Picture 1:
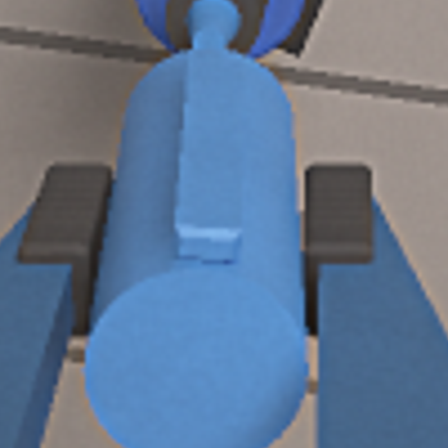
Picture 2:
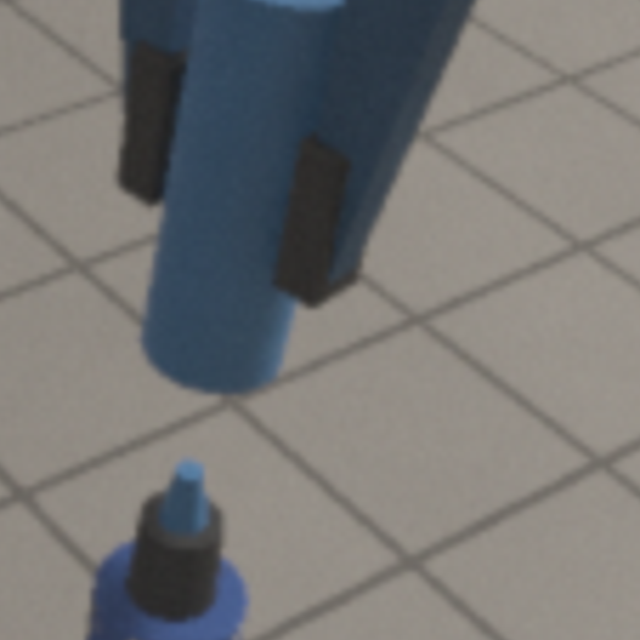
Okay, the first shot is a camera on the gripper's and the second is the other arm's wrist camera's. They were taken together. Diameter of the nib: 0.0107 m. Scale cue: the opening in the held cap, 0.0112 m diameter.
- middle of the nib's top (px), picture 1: [208, 44]
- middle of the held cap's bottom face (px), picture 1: [208, 127]
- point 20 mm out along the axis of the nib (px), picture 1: [194, 118]
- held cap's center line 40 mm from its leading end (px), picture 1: [198, 337]
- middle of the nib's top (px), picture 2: [190, 469]
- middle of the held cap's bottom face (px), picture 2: [211, 347]
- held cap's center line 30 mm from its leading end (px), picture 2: [261, 104]
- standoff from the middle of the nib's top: 18.6 mm
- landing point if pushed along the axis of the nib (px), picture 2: [189, 480]
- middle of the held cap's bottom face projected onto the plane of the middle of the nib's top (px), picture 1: [220, 58]

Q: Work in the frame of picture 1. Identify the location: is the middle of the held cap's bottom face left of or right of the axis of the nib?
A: right

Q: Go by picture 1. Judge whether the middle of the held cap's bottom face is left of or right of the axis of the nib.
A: right

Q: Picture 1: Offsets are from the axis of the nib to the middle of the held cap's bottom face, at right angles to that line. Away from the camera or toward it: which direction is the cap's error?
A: Away from the camera.

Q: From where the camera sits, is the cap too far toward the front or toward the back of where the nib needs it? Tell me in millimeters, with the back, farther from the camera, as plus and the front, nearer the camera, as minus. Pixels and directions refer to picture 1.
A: +1.1 mm

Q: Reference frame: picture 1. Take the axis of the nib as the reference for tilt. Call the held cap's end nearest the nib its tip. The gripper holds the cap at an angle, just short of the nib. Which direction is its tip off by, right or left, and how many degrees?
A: Left, 2 degrees

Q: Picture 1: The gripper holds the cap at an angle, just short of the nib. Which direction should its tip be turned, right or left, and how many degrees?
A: Right, 2 degrees

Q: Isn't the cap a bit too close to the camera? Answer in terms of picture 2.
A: Yes
